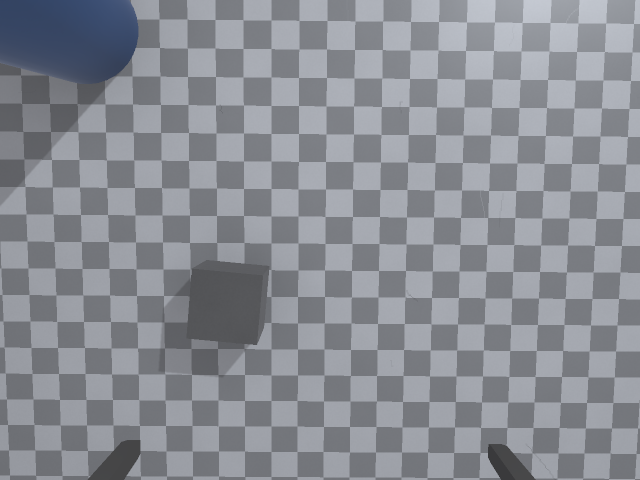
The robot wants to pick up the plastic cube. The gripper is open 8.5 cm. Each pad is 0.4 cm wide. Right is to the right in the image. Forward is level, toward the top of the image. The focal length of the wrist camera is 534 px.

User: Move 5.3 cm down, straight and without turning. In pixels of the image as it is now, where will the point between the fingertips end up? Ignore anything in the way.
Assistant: (315, 375)

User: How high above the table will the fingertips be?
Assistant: 5.7 cm

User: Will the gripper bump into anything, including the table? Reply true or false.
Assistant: false
